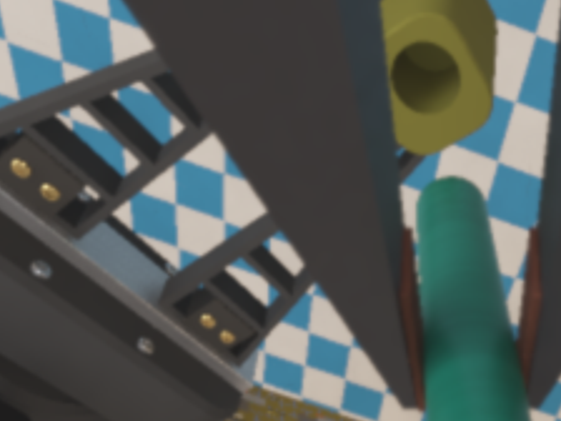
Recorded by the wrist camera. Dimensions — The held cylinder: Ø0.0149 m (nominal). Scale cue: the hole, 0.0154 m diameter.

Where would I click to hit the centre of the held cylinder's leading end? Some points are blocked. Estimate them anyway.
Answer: (451, 211)
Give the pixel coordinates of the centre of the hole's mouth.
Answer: (425, 79)
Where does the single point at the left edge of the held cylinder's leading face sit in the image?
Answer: (415, 206)
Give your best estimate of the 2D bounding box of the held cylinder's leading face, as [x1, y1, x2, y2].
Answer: [415, 175, 486, 244]
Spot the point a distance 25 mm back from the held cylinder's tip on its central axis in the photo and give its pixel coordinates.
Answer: (460, 277)
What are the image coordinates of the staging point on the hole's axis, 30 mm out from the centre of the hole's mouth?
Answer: (412, 158)
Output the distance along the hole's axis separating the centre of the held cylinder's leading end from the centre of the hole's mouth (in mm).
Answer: 31.4
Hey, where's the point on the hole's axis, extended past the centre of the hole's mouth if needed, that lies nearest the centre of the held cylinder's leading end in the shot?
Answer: (411, 162)
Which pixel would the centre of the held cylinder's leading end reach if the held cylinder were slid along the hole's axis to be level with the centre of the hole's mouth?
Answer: (460, 127)
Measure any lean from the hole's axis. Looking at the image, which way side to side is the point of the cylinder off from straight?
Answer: Left
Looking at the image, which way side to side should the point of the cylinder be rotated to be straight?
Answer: Right
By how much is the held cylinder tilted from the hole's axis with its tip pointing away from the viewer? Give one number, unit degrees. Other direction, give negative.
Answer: +10
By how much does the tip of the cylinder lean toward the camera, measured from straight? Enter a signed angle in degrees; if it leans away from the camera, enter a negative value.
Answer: -10°
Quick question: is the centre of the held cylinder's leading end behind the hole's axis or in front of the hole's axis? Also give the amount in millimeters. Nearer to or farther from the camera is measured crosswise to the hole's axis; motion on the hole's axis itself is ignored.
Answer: 9.1 mm behind
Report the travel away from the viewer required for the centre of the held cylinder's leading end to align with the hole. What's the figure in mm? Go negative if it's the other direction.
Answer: -9.1
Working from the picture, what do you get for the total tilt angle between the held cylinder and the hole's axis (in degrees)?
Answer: 12
